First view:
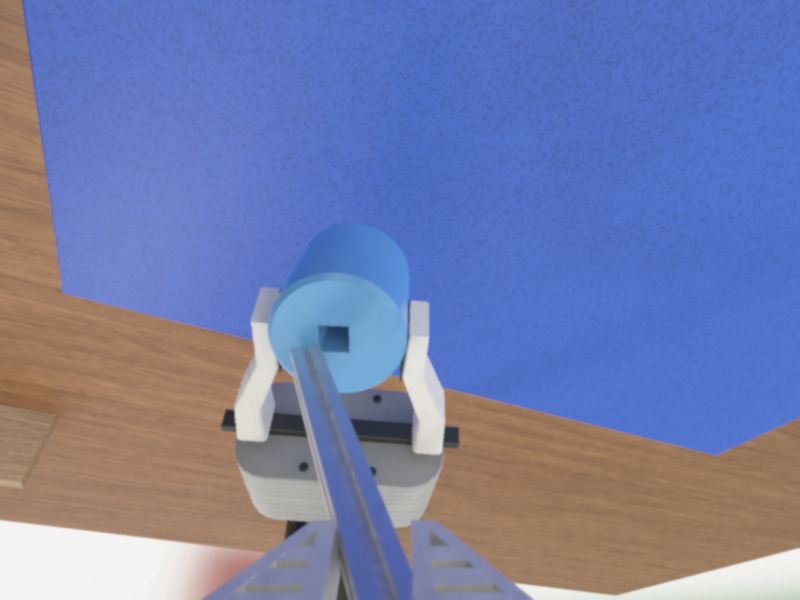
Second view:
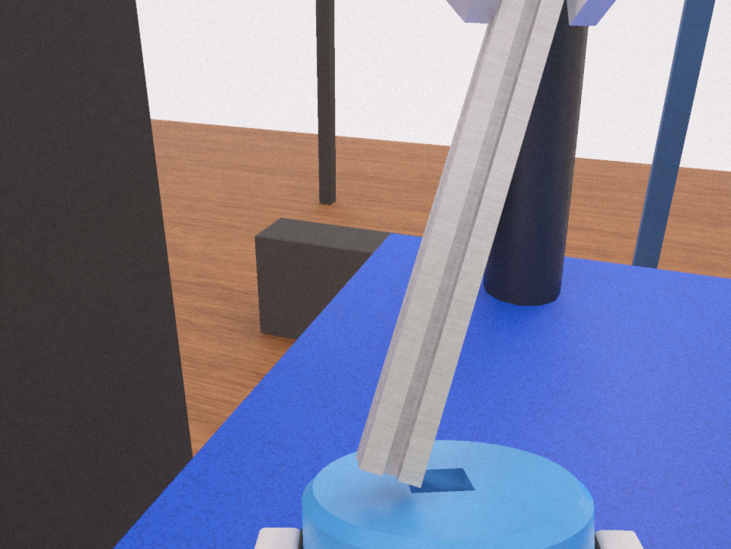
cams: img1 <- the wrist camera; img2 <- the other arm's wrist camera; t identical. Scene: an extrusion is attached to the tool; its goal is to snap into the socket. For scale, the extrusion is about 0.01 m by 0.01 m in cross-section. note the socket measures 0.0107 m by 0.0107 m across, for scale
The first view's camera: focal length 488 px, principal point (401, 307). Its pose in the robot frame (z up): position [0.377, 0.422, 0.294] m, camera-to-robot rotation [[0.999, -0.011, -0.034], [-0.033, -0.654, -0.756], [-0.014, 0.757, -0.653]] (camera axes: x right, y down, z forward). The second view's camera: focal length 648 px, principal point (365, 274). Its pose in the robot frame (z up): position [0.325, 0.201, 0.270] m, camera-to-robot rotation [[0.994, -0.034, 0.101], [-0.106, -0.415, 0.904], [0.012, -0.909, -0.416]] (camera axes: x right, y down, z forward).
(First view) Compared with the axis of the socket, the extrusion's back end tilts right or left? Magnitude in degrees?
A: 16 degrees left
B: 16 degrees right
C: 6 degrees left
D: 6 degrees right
B
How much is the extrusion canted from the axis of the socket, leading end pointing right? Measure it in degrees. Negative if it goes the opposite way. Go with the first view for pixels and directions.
-16
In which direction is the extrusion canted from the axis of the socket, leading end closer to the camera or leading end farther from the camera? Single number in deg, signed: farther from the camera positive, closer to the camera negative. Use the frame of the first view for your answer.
14
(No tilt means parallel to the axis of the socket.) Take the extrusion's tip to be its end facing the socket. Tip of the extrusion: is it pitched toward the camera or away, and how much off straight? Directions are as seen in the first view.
Away, 14°
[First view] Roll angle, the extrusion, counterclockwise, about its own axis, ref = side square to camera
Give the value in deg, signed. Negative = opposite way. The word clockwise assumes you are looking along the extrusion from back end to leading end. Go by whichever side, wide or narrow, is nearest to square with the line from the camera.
-12
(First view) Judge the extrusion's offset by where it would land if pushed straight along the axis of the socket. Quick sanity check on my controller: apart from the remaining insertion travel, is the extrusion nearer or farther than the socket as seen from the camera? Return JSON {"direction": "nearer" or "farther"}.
{"direction": "farther"}
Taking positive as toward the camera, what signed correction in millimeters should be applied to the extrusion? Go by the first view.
+8.8 mm
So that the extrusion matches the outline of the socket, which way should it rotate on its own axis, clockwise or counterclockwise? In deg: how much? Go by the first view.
1 degree clockwise
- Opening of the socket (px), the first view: (334, 339)
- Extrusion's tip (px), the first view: (305, 359)
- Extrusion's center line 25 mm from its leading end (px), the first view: (317, 394)
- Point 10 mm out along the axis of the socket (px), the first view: (329, 354)
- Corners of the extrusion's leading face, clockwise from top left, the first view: (290, 348), (319, 344), (321, 370), (292, 374)
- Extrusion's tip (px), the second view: (386, 471)
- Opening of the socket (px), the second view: (438, 480)
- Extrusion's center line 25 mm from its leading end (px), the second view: (430, 324)
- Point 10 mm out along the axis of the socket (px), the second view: (437, 423)
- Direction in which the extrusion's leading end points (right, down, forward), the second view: [-0.30, 0.95, -0.10]
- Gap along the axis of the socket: 4.2 mm
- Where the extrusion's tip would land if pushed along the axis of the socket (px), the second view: (387, 496)
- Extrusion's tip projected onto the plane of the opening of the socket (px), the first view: (308, 353)
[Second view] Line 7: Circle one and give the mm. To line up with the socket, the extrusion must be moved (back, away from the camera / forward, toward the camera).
Back, away from the camera, 7.2 mm
